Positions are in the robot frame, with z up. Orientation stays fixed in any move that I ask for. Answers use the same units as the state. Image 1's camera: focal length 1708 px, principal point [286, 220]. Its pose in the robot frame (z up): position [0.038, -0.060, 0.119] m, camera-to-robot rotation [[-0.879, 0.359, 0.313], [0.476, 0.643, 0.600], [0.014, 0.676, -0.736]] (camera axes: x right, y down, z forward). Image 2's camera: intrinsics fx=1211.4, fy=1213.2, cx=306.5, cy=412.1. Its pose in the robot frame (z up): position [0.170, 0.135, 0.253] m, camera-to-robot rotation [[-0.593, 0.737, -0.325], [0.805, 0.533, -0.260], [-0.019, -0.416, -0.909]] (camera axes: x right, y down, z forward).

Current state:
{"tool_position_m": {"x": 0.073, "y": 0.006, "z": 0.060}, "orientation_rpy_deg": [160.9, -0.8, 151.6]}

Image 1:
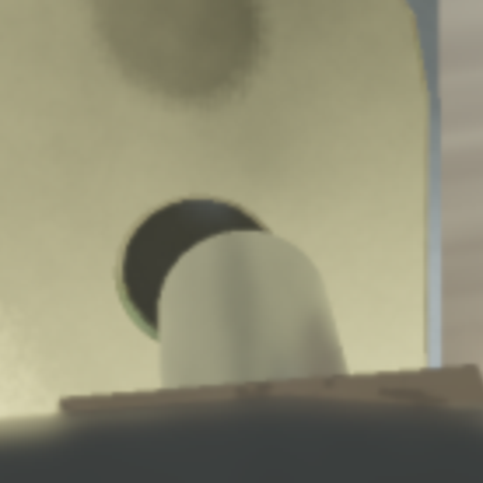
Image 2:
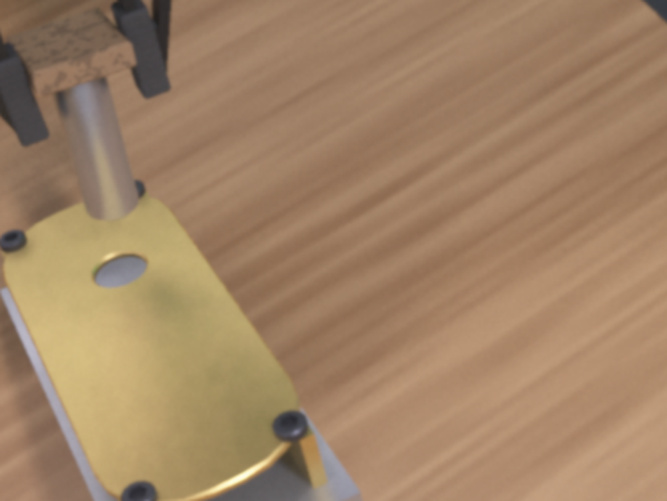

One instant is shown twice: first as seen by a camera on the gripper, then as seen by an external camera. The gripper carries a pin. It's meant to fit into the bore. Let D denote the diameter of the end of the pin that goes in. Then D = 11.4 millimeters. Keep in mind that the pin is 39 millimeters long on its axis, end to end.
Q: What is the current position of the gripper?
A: {"x": 0.073, "y": 0.006, "z": 0.060}
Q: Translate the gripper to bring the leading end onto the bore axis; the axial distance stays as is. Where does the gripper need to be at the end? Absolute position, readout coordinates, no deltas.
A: {"x": 0.077, "y": 0.007, "z": 0.061}
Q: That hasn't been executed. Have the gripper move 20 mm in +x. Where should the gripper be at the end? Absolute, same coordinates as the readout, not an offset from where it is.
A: {"x": 0.093, "y": 0.006, "z": 0.060}
